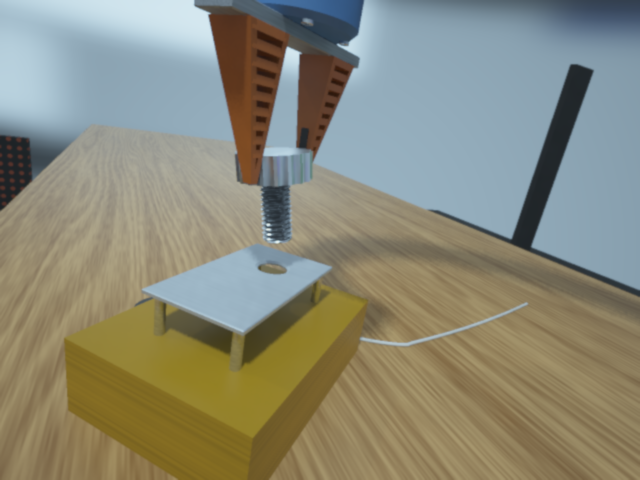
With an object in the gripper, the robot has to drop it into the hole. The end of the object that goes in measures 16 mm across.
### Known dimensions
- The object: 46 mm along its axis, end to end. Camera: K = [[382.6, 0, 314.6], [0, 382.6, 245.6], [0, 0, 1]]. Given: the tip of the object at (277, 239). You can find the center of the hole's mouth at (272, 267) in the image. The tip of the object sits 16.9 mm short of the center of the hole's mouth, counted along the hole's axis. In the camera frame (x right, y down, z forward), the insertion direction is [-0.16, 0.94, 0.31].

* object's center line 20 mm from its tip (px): (276, 202)
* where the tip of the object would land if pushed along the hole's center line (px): (273, 267)
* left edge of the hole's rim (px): (257, 265)
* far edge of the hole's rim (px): (273, 261)

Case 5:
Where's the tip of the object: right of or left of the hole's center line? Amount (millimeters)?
right, 0.7 mm

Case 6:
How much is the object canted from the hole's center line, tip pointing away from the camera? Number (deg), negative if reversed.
1

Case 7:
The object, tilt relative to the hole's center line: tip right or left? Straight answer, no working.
right

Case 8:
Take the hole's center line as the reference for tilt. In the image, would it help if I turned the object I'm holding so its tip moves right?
No
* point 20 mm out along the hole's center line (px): (277, 232)
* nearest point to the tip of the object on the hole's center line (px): (276, 238)
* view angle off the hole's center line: 68°
